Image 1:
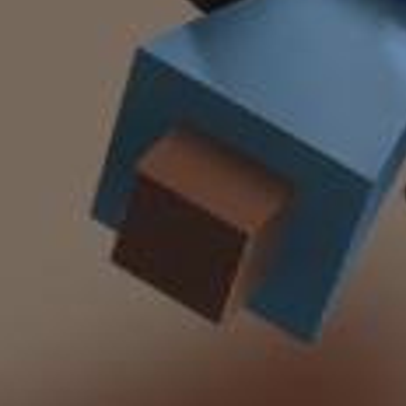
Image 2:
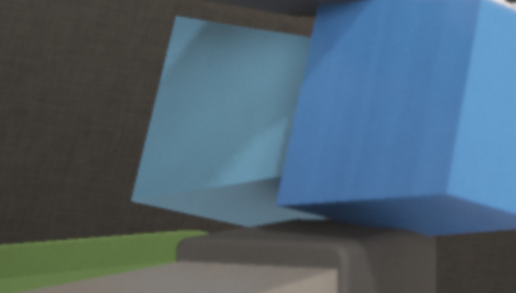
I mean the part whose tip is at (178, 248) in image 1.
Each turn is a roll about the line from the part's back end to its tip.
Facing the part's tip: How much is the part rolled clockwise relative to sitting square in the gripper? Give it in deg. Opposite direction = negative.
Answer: -15
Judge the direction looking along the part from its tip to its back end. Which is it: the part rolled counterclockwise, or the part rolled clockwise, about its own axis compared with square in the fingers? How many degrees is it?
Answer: 15 degrees counterclockwise
